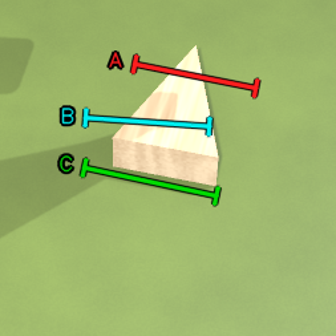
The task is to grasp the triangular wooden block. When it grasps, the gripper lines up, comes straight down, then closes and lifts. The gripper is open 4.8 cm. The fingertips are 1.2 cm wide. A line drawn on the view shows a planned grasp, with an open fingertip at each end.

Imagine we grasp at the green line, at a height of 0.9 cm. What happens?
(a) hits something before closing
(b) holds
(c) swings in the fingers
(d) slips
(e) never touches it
e
